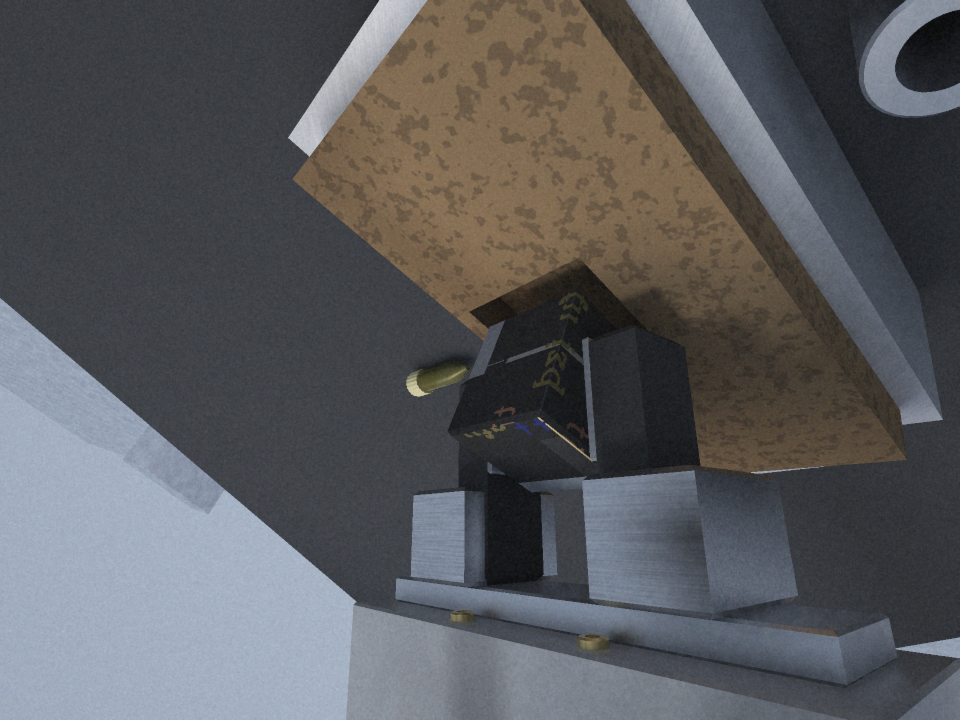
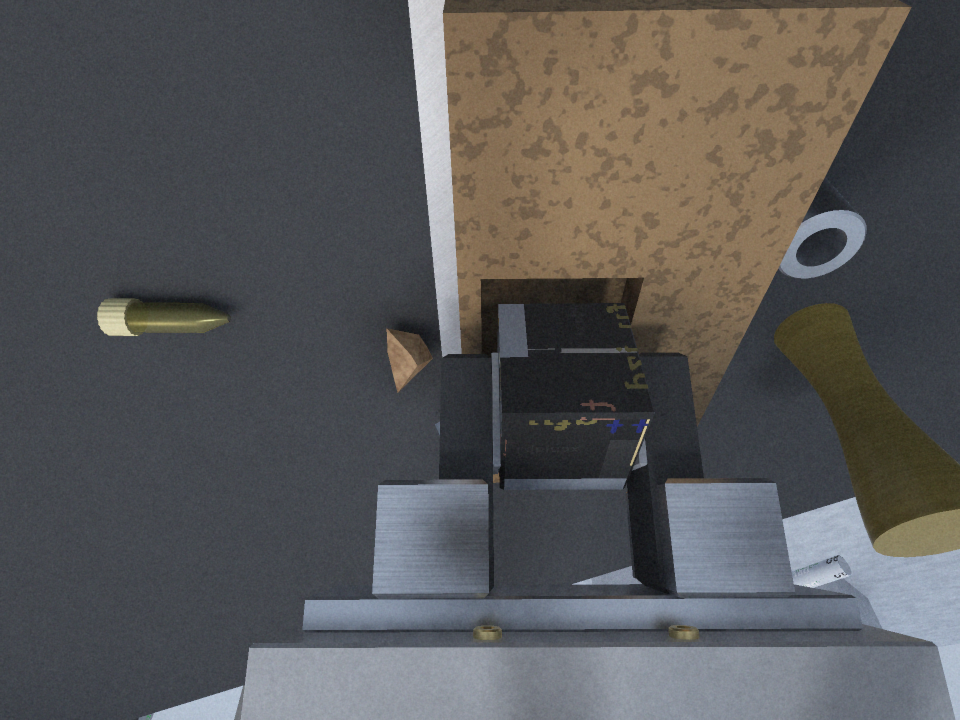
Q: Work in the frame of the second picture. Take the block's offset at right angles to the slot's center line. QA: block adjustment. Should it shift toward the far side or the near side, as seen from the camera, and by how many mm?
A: Near side, 1.2 mm
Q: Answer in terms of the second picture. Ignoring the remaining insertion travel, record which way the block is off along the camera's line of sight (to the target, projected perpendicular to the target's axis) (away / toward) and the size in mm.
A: Away, 1.2 mm
